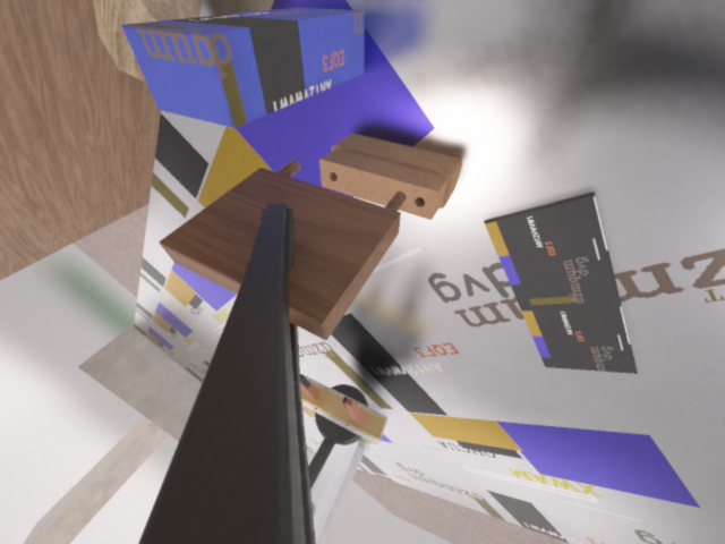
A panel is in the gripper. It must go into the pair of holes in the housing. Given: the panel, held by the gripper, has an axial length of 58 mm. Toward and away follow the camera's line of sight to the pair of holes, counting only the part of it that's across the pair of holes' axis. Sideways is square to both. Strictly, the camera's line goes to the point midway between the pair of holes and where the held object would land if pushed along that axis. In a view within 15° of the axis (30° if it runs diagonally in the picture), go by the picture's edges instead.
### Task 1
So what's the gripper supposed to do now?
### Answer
Swing the panel's rear end 3 deg up in the image and 5 deg closer to the camera, pivoting on its leading end. Move the panel 11 mm down in the image and 13 mm farther from the camera. Then guide it straight in.
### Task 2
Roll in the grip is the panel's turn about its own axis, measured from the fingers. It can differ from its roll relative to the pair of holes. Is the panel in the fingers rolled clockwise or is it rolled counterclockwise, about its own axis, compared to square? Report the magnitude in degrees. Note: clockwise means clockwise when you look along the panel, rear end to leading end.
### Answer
0 deg
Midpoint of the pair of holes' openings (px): (374, 188)
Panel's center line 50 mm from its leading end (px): (257, 267)
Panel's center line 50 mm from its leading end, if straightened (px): (253, 256)
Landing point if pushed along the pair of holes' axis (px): (376, 153)
